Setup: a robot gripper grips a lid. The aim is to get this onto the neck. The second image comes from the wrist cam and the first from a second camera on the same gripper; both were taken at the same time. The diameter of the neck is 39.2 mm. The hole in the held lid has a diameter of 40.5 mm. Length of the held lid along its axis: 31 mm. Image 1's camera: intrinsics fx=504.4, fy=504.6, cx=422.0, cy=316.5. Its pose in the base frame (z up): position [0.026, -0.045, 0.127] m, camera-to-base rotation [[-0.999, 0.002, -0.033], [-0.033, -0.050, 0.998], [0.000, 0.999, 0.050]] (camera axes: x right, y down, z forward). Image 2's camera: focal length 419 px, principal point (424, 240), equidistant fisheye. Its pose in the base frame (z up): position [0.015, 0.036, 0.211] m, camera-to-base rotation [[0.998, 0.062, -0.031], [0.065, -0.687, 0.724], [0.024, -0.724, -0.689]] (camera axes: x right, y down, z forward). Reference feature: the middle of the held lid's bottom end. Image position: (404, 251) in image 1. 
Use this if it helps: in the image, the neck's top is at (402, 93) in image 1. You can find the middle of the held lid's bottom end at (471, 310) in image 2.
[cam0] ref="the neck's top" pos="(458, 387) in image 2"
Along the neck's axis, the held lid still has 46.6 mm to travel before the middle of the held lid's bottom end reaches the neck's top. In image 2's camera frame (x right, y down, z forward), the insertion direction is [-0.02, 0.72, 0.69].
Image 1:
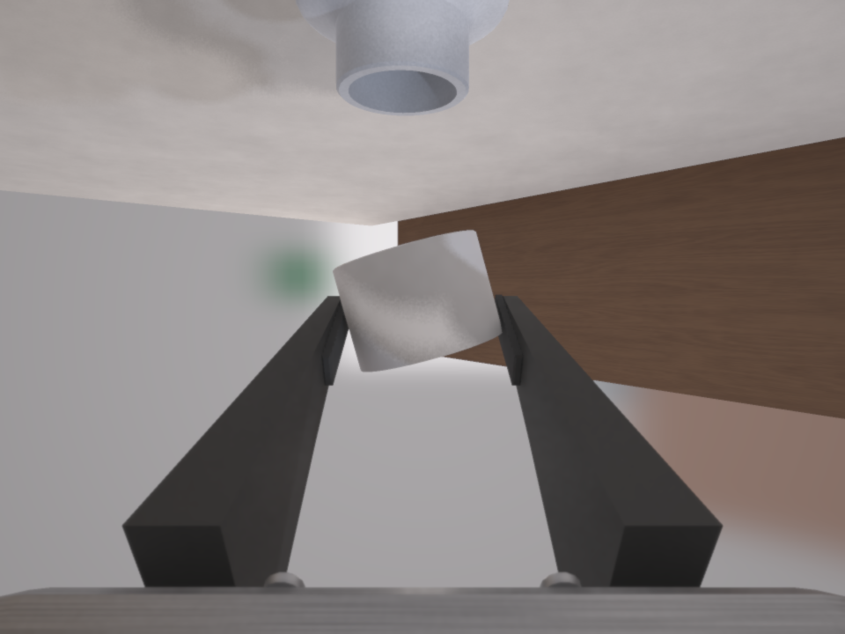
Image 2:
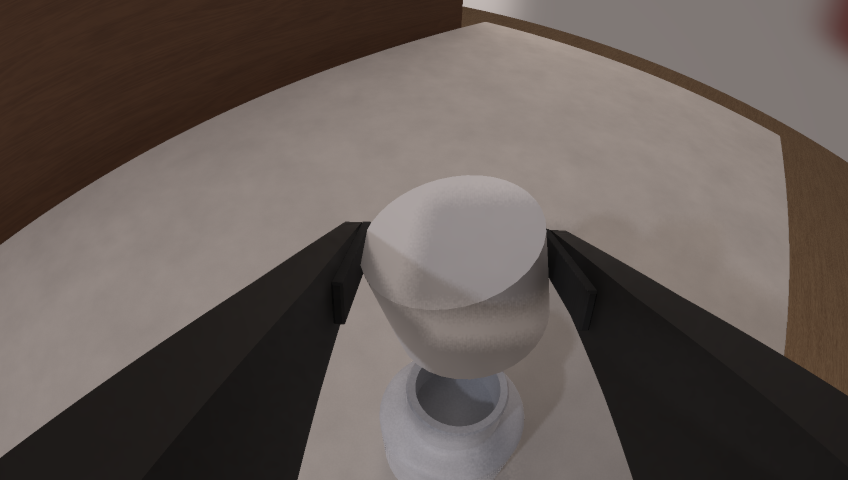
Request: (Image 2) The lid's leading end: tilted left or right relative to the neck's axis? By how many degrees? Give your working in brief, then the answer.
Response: Leading end at (471, 310)
30 mm back along its center line: (451, 235)
If it were straight, that would be at (485, 233)
The difference has a component of 33.0 px left
At about 4.21 px/mm, that's 33.0 / 4.21 = 7.8 mm
Its tail end leans asin(7.8 / 30) = 15° that way, so its leading end points right
Answer: Right, 15°

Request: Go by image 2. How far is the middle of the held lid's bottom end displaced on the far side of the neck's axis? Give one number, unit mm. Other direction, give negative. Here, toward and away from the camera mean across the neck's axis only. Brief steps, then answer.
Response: Image 2: leading end at (471, 310), neck at (458, 387)
Image 1: leading end at (404, 251), neck at (402, 93)
Let g be the gap along the axis, d the offset away from image 2's camera, and s the offset to the right in image 2
s ≈ -0.5 mm
In image 2 it looks 22.5 mm out along the axis: 0.45 g + 0.89 d = 22.5
In image 1 it looks 44.1 mm out along the axis: 0.93 g + 0.35 d - 0.05 s = 44.1
Solving: g = 46.8 mm, d = 1.6 mm
Answer: 1.6
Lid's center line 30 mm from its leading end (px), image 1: (430, 346)
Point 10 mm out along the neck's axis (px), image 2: (460, 374)
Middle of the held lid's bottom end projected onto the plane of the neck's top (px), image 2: (457, 383)
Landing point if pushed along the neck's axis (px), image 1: (403, 95)
